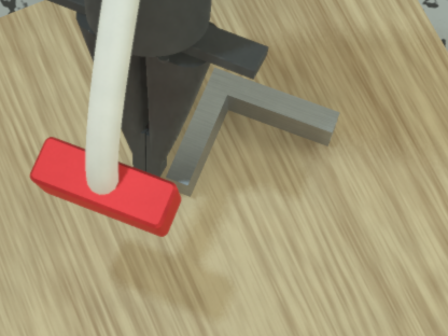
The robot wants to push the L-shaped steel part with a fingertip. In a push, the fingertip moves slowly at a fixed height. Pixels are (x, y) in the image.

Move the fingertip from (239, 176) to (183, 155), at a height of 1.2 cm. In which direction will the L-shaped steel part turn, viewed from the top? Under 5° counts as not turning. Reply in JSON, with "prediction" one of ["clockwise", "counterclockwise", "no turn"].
{"prediction": "clockwise"}
